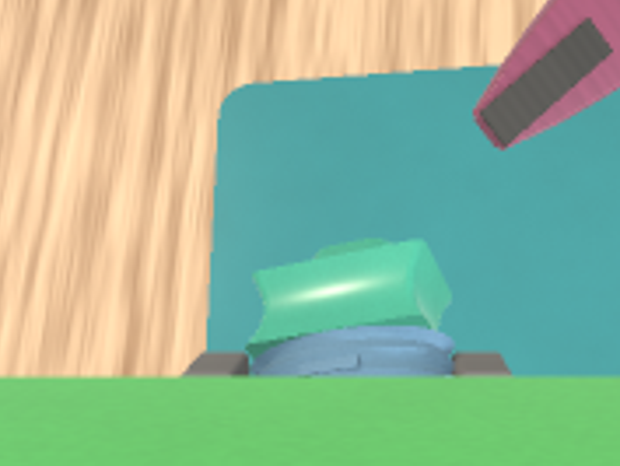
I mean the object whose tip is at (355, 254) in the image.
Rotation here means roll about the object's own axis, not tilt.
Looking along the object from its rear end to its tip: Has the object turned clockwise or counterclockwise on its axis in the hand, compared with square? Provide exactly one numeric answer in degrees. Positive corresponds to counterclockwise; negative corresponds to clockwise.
+19.1
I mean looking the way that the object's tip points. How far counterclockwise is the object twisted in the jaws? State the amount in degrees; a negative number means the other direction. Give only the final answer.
+19.1
